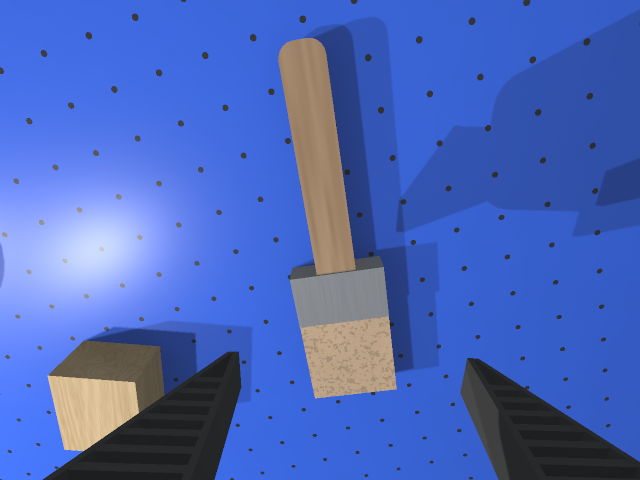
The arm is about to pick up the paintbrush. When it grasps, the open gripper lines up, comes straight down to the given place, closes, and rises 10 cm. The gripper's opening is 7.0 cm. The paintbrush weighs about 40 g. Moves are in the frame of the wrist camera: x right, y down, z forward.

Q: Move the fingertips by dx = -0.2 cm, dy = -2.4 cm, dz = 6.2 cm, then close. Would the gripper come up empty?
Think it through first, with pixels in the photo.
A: Open fingertips: [263, 274] and [407, 278]
Their height above the table: 0.3 cm
Way in: clear.
The fingers overlap it by 1.0 cm from their tips.
Width at the pads: 4.4 cm
Once gripped, the pads press on it about 5° from head-on.
Weight: about 40 g
Center of mass: [336, 272], 0.3 cm horizontally from the middle of where it's gripped
The pads can hold that.
Answer: No.

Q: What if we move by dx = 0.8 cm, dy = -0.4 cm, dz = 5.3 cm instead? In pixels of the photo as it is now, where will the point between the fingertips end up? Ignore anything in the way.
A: [358, 321]

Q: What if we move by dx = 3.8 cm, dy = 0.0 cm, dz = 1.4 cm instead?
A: [454, 357]

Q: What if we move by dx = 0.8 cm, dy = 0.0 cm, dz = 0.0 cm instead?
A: [377, 372]

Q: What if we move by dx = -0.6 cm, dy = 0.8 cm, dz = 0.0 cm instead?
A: [331, 398]
